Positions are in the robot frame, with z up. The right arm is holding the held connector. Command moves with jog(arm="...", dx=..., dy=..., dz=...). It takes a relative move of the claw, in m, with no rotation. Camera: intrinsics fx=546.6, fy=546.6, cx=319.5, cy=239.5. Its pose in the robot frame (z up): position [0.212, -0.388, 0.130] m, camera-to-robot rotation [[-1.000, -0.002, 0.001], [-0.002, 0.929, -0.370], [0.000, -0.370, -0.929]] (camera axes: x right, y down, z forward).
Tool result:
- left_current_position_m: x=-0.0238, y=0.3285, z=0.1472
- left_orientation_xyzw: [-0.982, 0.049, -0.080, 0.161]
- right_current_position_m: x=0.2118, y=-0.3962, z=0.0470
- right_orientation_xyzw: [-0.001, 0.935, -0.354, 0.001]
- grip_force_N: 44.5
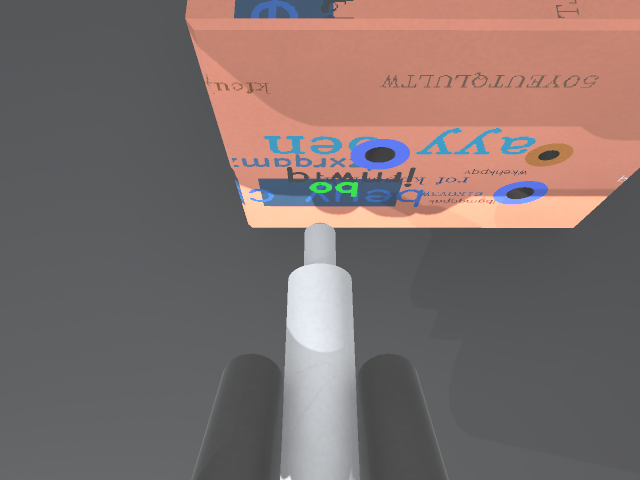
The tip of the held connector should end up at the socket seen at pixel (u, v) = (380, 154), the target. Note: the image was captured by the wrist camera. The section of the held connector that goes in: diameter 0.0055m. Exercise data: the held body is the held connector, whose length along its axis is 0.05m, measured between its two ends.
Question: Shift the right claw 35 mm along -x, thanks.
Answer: jog(arm="right", dx=-0.0350, dy=0.0000, dz=0.0000)
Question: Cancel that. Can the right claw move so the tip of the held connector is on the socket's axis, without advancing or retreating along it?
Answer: jog(arm="right", dx=-0.0114, dy=0.0000, dz=0.0000)
